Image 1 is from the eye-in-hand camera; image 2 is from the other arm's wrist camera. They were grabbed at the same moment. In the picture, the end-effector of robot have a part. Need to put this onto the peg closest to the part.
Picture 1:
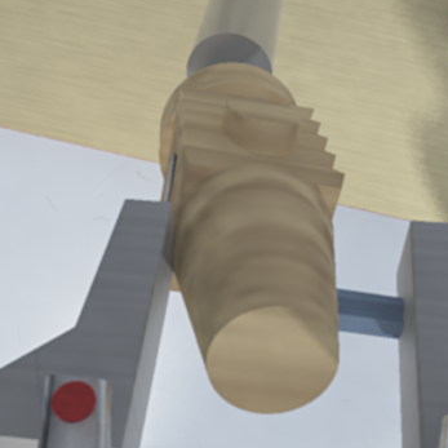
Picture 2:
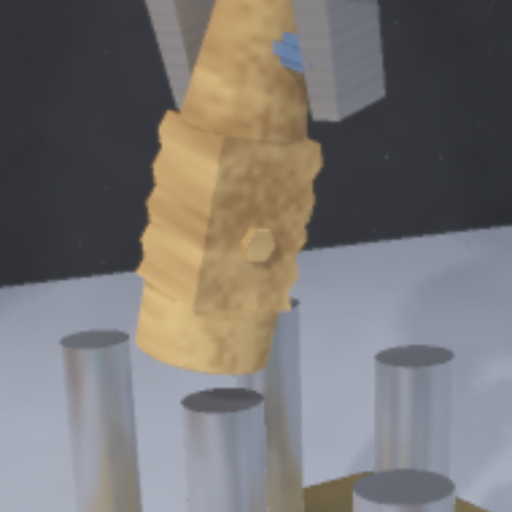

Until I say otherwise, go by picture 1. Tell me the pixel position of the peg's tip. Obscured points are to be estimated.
(229,74)
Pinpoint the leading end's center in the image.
(230,131)
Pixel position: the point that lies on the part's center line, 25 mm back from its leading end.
(241,188)
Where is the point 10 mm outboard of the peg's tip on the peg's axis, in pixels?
(223,98)
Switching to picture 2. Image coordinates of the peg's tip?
(222,400)
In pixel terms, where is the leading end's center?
(201,351)
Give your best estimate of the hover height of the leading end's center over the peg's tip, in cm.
1.15 cm
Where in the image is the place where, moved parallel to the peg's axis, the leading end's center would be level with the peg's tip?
(204,409)
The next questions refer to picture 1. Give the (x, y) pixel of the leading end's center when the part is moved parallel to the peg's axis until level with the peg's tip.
(236,102)
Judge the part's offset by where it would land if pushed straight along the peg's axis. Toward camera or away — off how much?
5.5 mm away from the camera.
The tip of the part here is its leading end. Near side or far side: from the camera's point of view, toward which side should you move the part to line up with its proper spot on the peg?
Near side
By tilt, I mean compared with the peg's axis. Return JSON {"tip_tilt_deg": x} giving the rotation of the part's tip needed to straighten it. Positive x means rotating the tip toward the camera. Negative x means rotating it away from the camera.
{"tip_tilt_deg": 11}
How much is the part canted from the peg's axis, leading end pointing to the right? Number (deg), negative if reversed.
-8
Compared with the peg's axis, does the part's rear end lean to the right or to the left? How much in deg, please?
right, 8 degrees
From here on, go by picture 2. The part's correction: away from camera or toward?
Away from the camera.
